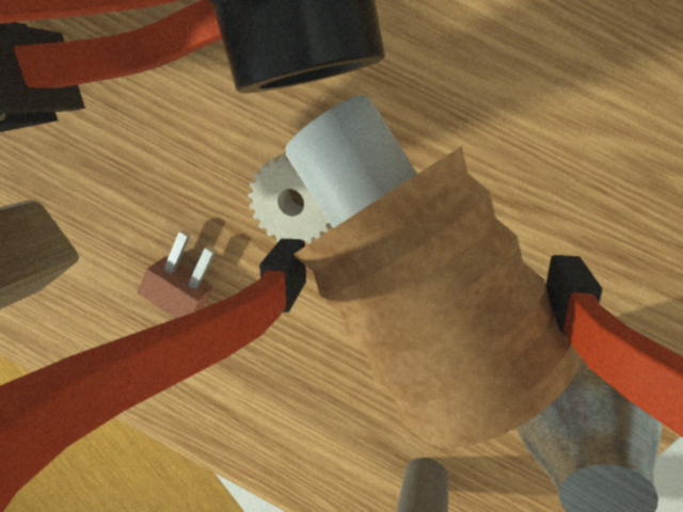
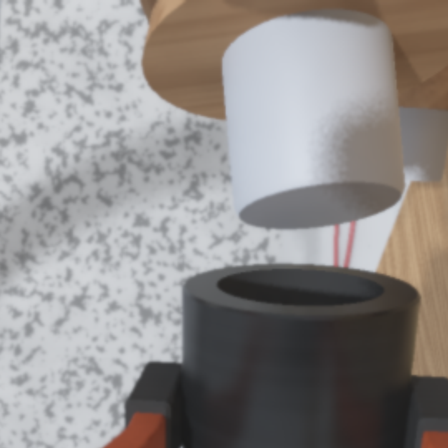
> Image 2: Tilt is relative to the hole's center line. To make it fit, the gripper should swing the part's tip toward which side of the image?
Left
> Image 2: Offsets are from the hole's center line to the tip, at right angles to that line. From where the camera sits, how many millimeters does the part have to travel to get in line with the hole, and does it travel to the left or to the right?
2 mm, to the left
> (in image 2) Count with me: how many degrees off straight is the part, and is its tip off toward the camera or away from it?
22.1 degrees, toward the camera.
